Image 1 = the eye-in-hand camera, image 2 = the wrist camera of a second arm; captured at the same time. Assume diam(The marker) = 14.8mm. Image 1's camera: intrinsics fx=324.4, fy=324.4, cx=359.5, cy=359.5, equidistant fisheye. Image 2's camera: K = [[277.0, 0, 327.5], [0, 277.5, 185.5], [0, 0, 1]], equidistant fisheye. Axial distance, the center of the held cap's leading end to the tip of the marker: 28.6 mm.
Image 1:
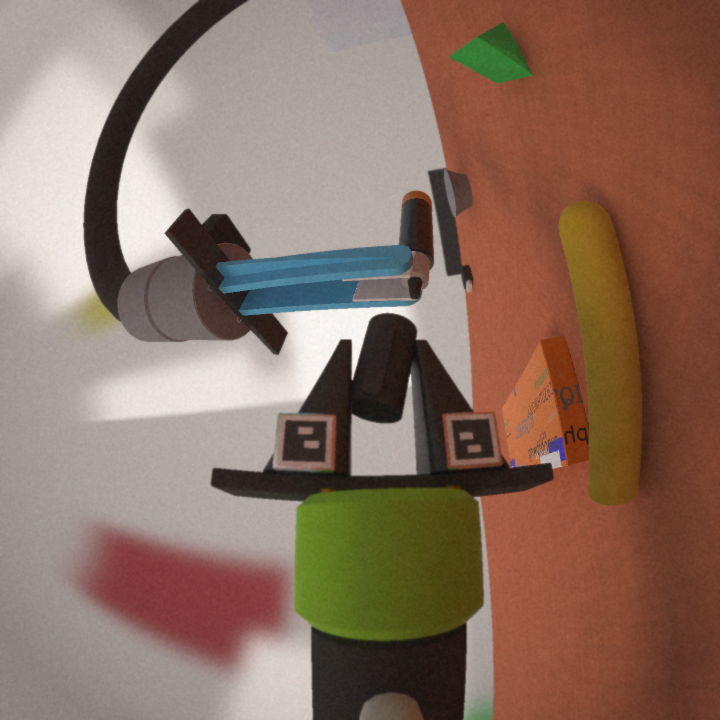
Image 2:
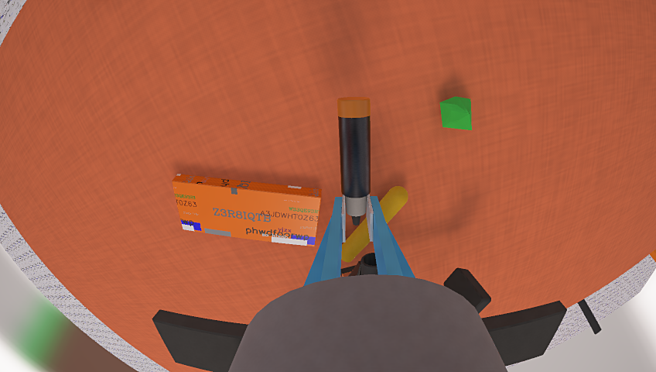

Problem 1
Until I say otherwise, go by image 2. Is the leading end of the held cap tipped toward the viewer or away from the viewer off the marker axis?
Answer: away

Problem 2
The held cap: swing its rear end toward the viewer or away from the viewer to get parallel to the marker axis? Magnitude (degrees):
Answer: 5.2° away

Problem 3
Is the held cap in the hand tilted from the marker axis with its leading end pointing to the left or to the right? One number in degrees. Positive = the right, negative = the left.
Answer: -2.4

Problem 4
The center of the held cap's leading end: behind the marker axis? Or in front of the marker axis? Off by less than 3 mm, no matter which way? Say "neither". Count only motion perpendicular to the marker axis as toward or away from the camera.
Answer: in front

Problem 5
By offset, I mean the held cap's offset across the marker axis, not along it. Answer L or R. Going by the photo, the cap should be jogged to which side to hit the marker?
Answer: L

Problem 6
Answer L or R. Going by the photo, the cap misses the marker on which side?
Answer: R
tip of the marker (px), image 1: [414, 296]
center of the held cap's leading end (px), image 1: [392, 328]
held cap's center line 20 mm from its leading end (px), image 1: [382, 372]
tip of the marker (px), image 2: [356, 223]
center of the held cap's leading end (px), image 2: [374, 259]
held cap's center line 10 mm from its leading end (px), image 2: [374, 270]
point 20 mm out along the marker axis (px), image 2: [356, 246]
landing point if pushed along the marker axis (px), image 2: [375, 227]
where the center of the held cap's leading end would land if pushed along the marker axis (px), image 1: [397, 277]

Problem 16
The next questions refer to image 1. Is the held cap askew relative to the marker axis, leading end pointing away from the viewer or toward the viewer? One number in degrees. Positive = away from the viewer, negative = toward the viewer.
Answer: 0.6

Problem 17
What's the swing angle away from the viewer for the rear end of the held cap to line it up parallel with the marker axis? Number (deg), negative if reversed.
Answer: 0.6
